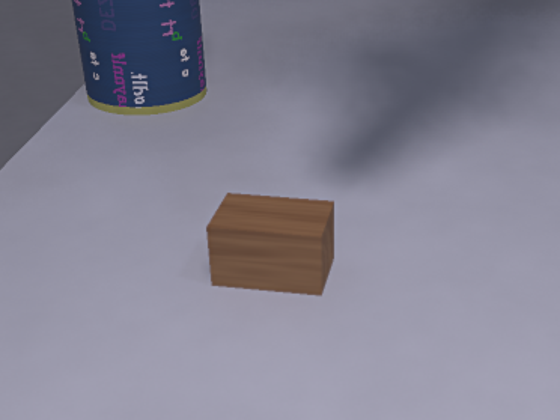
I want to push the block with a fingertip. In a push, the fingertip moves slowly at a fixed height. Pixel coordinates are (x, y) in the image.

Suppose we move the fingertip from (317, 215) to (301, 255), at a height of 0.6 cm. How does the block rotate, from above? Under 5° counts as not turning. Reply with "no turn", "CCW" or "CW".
CW
